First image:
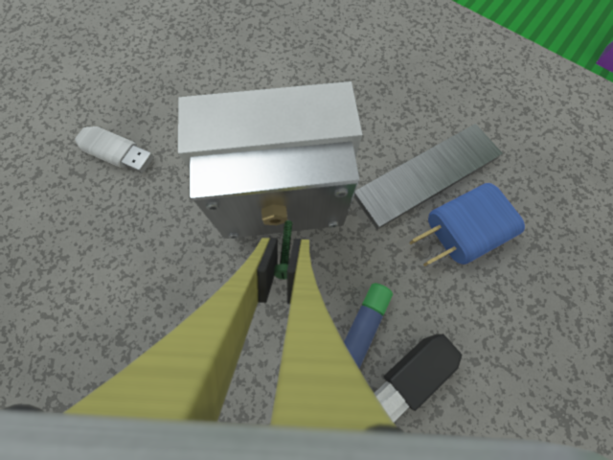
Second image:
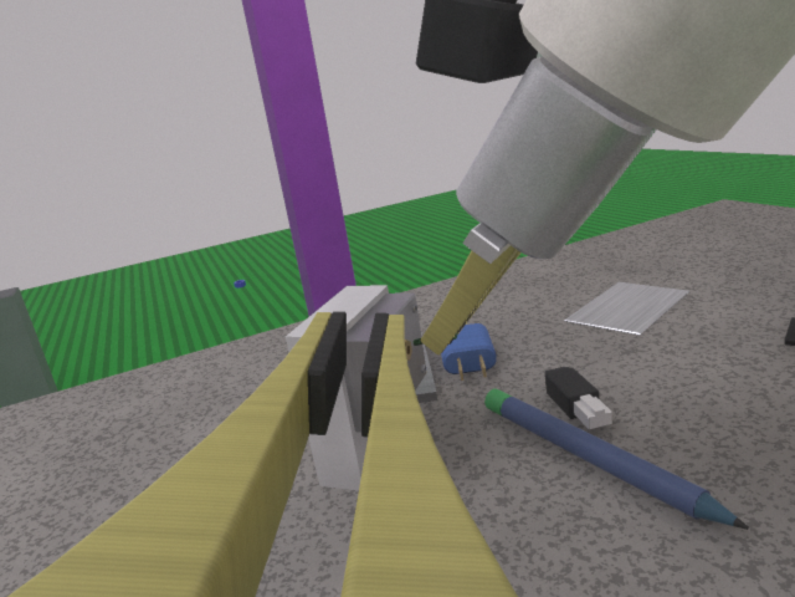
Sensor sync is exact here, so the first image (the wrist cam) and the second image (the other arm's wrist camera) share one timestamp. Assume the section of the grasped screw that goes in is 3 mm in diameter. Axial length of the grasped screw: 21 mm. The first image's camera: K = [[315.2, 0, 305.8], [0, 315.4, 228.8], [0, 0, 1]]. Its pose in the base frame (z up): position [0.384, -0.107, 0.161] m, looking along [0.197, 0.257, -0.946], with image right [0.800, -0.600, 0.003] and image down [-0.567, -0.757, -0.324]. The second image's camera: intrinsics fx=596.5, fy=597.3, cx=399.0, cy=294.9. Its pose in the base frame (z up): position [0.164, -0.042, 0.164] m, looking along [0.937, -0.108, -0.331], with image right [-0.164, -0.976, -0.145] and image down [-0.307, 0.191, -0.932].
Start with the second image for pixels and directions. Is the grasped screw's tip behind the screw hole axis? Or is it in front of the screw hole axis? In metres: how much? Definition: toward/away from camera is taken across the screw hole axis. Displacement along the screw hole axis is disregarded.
Behind, 0.004 m
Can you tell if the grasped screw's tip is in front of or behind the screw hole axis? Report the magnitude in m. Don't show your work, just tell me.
Behind, 0.004 m
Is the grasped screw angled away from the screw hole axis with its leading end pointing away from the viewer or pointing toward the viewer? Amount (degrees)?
Unclear from this view: probably between 8° toward and 22° away. I'd look again from closer, or from another side.
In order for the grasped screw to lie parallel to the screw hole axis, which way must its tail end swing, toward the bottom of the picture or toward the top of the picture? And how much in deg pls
Hard to tell from this view: somewhere between 0° and 30° down. I'd look again from closer, or from another side.
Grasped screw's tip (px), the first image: (288, 222)
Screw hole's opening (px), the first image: (275, 221)
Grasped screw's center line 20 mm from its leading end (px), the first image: (283, 272)
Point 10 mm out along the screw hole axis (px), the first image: (277, 248)
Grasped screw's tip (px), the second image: (415, 342)
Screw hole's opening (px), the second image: (408, 350)
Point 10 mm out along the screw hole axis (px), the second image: (430, 350)
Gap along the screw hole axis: 0.002 m
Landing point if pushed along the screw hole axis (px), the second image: (411, 342)
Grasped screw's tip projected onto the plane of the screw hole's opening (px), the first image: (288, 218)
